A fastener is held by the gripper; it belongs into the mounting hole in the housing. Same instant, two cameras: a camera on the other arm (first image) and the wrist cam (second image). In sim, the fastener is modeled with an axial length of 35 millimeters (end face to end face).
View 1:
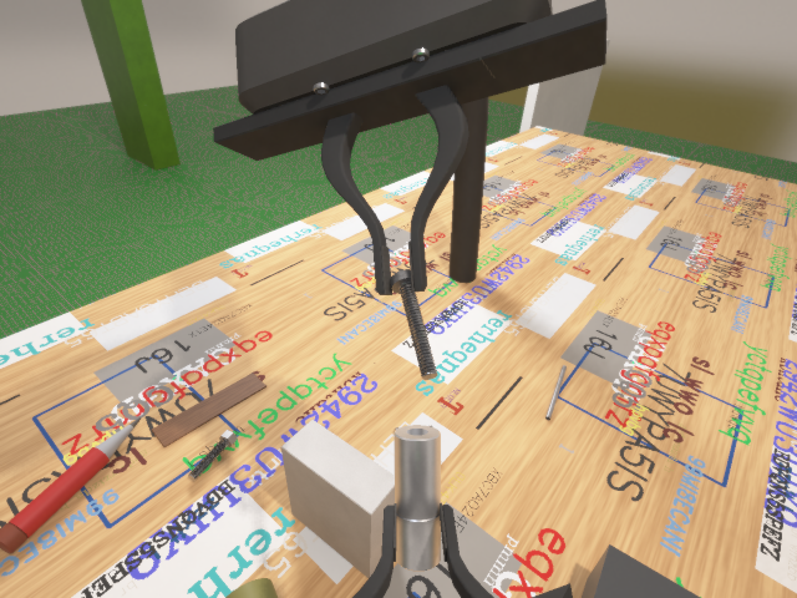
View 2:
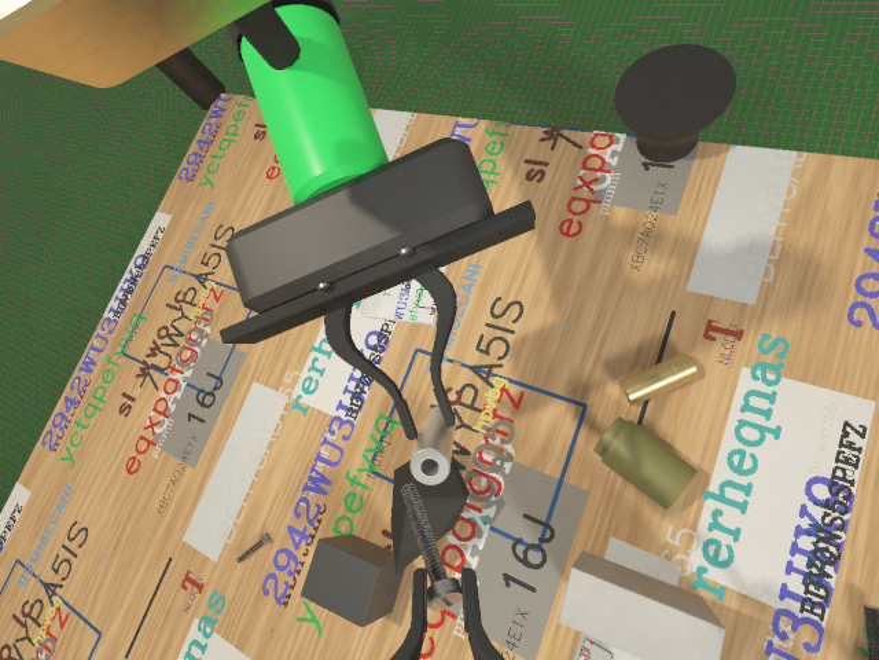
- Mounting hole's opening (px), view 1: (417, 431)
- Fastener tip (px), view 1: (430, 376)
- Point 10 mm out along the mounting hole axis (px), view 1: (417, 398)
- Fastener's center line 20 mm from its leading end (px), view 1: (414, 317)
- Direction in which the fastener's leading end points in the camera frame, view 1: [0.21, 0.84, -0.49]
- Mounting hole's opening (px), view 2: (429, 467)
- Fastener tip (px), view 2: (408, 488)
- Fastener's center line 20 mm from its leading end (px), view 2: (428, 547)
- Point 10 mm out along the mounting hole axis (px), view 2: (426, 482)
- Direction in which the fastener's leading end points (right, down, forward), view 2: [-0.32, -0.58, 0.75]
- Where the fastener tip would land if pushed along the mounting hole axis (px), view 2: (415, 461)
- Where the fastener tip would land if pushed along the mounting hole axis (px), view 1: (430, 436)
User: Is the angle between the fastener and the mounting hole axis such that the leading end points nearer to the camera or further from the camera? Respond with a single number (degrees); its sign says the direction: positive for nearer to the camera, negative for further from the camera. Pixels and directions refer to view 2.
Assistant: 20
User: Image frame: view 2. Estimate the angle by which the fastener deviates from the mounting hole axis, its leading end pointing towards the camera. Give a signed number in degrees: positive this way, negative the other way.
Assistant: 20
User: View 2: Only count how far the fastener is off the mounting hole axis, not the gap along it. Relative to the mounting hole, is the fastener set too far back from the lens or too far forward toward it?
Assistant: Too far forward toward the lens, 1 mm.
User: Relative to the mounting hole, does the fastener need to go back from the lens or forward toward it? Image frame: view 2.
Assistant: Back from the lens, 1 mm.
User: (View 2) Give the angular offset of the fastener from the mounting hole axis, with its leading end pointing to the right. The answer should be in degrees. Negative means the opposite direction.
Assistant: -28
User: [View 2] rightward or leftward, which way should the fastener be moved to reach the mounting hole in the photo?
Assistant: rightward
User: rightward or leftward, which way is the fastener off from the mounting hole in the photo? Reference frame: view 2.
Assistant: leftward
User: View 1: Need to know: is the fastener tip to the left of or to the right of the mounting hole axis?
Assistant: Right
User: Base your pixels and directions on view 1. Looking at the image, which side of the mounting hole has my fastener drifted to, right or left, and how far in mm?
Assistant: Right, 4 mm
